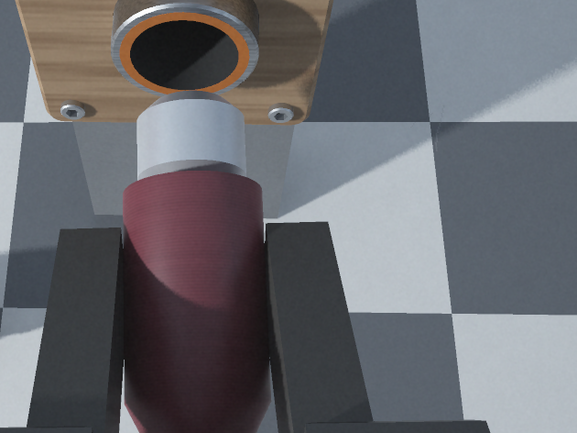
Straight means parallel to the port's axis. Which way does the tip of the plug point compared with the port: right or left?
Left
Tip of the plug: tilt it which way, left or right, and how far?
4° to the right
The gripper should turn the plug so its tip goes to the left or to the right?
So the tip goes to the right.
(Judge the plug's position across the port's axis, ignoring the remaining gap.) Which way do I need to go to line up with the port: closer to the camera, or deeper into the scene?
Closer to the camera.
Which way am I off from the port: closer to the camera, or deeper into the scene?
Deeper into the scene.
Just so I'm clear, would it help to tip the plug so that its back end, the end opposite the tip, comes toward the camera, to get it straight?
Yes
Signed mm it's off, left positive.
-1 mm
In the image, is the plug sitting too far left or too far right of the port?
Right
